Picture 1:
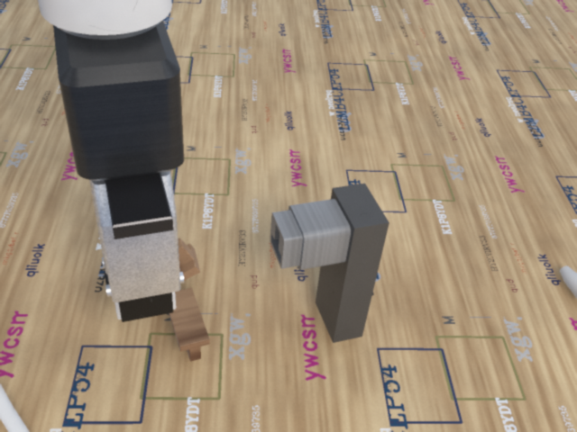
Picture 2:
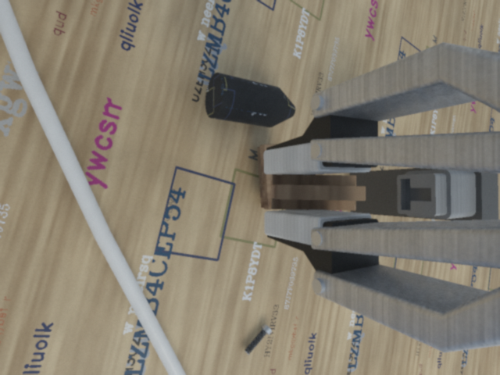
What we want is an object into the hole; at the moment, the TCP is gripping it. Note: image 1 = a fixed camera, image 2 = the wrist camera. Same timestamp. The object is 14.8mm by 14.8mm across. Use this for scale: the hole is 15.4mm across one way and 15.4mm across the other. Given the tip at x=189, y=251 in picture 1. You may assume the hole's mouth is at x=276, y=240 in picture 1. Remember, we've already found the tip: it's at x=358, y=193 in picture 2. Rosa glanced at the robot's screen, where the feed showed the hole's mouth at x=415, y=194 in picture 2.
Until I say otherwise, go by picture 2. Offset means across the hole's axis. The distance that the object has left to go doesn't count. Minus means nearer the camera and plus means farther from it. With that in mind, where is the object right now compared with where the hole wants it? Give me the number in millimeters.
-1.1 mm

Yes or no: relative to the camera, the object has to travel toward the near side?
No

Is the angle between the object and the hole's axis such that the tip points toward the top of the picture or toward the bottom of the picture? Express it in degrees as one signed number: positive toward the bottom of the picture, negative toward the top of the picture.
+3

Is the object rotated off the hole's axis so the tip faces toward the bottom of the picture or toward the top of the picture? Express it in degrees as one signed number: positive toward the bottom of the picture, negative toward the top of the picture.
+3

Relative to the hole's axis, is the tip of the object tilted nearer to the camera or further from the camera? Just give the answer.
nearer

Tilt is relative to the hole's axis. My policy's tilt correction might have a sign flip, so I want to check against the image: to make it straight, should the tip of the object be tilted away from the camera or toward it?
The tip should be tilted away from the camera.

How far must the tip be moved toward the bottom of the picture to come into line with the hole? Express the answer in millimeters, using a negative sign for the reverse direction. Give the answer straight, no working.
+1.5

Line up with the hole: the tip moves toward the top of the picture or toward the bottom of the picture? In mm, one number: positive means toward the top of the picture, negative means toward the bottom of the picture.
-1.5

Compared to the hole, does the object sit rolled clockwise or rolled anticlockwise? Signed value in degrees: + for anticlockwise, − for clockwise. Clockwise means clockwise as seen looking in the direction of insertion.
-1

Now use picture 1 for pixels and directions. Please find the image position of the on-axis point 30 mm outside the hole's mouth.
x=212, y=251

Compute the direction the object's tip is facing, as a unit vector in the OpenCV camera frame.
[0.88, -0.46, -0.10]

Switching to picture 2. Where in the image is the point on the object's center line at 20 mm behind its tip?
x=310, y=192

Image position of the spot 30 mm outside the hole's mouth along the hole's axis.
x=372, y=196

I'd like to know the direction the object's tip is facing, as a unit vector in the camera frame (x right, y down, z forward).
[1.00, 0.02, 0.04]

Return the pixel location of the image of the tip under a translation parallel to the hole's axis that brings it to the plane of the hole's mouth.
x=417, y=191

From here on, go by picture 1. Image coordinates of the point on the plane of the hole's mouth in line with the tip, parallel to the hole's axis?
x=275, y=236
